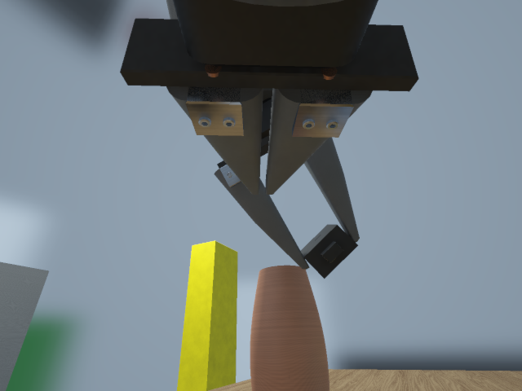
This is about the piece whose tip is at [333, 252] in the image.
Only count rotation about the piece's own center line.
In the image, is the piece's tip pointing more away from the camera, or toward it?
toward
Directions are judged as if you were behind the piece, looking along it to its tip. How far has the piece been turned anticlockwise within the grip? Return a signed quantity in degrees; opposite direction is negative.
-15
